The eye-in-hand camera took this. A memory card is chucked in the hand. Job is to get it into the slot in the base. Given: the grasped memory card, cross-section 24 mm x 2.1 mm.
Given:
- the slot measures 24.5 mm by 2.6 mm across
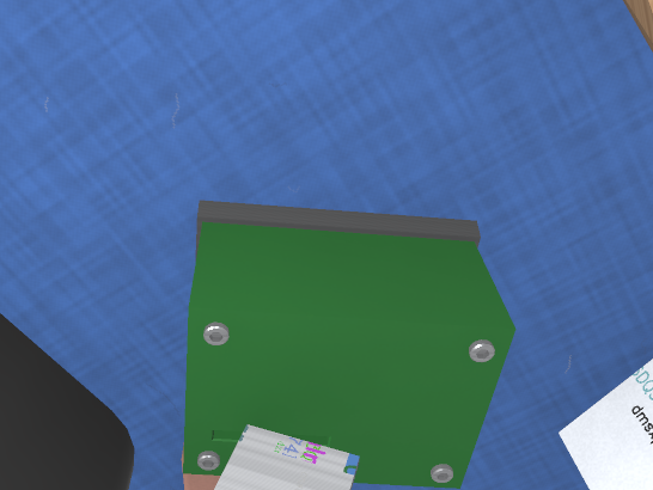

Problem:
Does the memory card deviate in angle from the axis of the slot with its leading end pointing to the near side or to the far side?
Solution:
far side

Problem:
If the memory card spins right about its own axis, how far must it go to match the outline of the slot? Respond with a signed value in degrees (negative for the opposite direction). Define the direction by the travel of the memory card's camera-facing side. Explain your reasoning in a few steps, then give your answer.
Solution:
Across its leading end, its midline runs from (247, 427) to (359, 459)
Matched to the slot, that would run from (247, 424) to (359, 462)
So it's rolled about 4° left
So: 4

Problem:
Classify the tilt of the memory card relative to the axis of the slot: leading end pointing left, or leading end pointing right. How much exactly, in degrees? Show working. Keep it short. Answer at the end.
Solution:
Leading end at (302, 442)
10 mm back along its center line: (286, 481)
If it were straight, that would be at (304, 485)
The difference has a component of 17.3 px left
At about 5.21 px/mm, that's 17.3 / 5.21 = 3.3 mm
Its tail end leans asin(3.3 / 10) = 19° that way, so its leading end points right
So: right, 19°

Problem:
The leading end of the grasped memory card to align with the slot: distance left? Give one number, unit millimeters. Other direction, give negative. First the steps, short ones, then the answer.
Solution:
Leading end at (302, 442), slot at (271, 438)
Gap along the axis ≈ 4.1 mm
Pushed straight in, it lands at (301, 427)
Its miss has a component of 30.2 px right
Scale that way ≈ 4.73 px/mm
Offset = 30.2 / 4.73 = 6.4 mm
So: 6.4

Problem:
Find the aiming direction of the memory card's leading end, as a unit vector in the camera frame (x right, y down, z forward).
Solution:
[0.33, -0.44, 0.84]
